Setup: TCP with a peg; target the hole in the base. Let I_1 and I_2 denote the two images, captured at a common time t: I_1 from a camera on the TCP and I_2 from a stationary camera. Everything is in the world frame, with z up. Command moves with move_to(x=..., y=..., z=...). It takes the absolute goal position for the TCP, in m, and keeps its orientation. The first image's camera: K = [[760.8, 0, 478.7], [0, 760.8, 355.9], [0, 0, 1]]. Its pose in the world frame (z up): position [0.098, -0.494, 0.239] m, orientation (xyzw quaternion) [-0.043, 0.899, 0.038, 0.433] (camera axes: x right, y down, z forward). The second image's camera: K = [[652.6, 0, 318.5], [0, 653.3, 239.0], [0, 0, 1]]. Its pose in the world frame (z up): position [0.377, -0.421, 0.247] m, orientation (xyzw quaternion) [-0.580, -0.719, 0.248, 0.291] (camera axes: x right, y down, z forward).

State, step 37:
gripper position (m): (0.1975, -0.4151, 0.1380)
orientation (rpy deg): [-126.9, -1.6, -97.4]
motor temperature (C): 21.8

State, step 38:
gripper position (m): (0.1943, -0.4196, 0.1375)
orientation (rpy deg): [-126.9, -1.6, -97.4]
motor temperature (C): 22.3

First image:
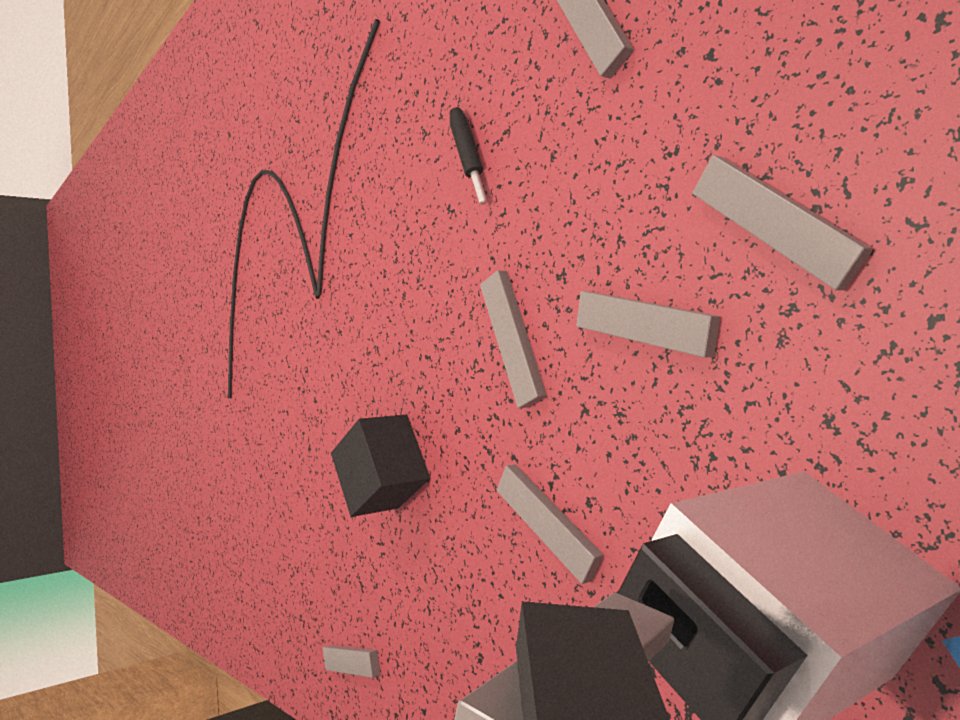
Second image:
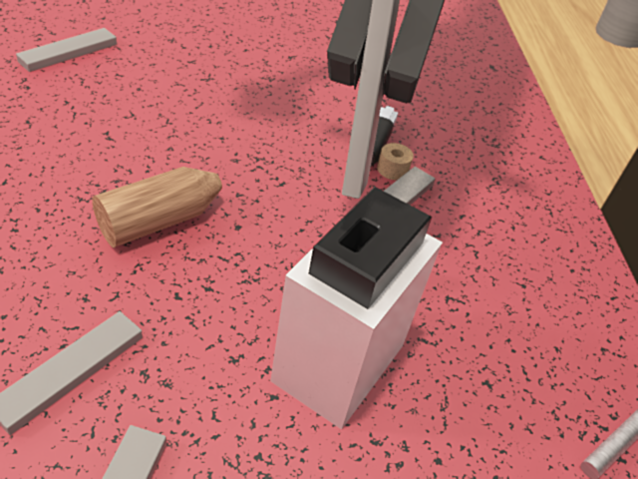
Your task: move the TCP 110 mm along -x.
move_to(x=0.0843, y=-0.4196, z=0.1375)
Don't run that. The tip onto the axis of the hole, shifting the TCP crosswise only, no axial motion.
move_to(x=0.1988, y=-0.4144, z=0.1375)
